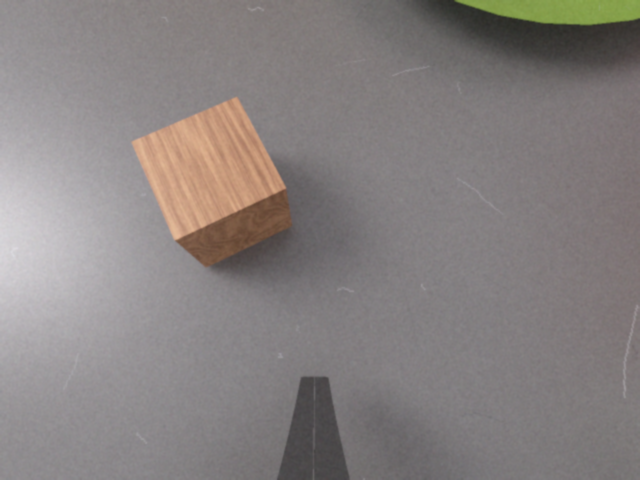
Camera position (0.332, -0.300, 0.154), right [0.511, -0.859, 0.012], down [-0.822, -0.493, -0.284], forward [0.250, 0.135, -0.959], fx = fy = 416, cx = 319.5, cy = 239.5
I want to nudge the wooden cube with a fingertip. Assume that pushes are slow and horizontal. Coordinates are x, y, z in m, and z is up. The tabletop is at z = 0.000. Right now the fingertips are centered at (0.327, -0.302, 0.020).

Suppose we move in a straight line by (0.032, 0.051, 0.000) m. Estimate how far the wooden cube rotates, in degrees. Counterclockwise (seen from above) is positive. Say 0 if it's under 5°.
0
